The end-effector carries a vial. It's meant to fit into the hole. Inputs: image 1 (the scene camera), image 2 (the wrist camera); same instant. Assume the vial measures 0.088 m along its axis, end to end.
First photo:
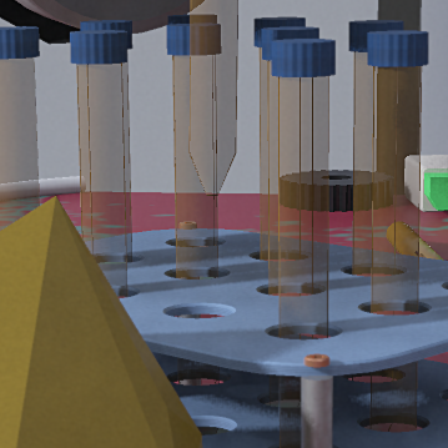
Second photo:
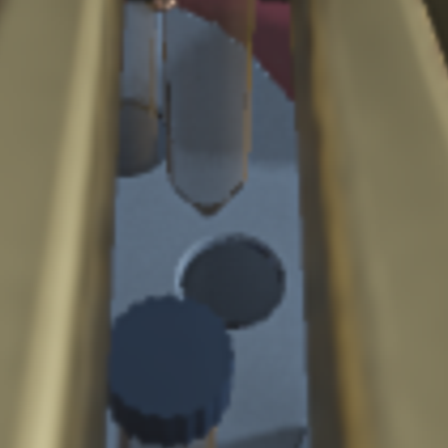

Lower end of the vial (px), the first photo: x=212, y=195
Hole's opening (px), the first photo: x=199, y=310
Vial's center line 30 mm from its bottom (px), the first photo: x=214, y=24
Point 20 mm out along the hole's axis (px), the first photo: x=197, y=200
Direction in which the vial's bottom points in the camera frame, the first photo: [-0.01, 0.97, 0.23]
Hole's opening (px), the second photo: x=231, y=280
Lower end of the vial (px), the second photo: x=207, y=209
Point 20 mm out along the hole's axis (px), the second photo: x=237, y=187
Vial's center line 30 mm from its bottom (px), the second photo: x=207, y=34
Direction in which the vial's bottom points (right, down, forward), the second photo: [0.00, 0.71, 0.71]
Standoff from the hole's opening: 20.3 mm
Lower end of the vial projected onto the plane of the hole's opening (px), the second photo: x=203, y=302
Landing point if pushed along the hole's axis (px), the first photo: x=213, y=306

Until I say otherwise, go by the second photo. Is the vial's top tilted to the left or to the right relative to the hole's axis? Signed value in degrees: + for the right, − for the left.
-1

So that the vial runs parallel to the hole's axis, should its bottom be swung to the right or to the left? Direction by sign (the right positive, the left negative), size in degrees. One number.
-1

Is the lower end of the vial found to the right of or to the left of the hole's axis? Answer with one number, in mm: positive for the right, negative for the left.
-3.1

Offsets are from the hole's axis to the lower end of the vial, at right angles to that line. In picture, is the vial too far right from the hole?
No

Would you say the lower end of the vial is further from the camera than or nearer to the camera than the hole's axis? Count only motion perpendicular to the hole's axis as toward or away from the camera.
Nearer

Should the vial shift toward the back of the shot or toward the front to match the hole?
Toward the back
